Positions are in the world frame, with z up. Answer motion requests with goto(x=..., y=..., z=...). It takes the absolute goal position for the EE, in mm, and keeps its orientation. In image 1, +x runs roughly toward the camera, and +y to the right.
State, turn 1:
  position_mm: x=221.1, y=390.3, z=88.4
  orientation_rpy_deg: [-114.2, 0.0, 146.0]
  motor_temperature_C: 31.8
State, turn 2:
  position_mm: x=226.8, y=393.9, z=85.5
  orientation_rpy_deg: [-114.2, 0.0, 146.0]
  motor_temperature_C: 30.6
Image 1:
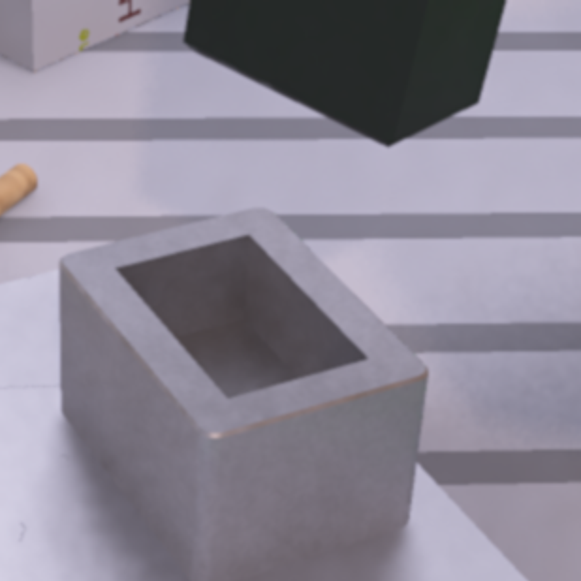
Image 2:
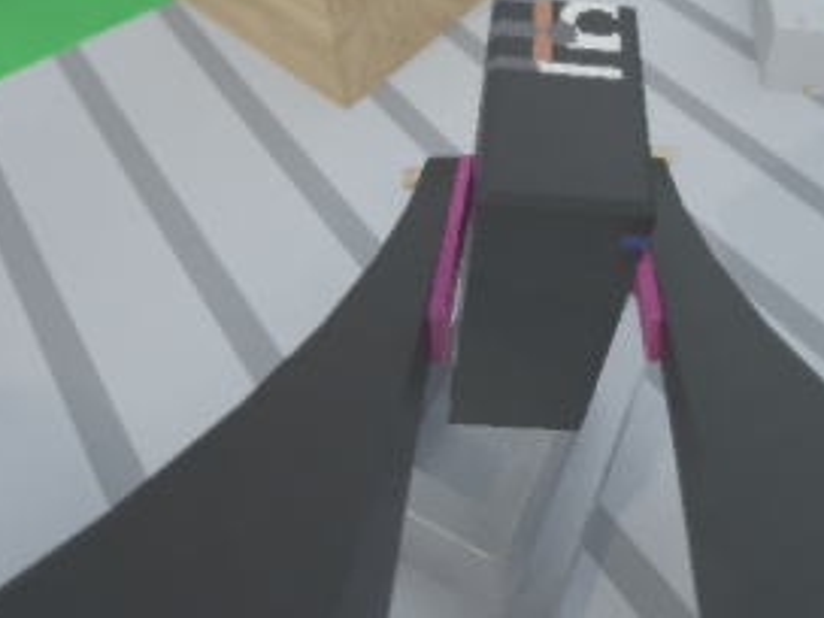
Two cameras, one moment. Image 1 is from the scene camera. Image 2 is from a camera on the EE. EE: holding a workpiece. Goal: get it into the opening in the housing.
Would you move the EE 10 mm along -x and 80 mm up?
goto(x=216.8, y=393.9, z=165.5)

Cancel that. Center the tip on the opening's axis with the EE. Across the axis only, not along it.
goto(x=230.1, y=385.8, z=85.5)

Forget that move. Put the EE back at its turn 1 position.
goto(x=221.1, y=390.3, z=88.4)
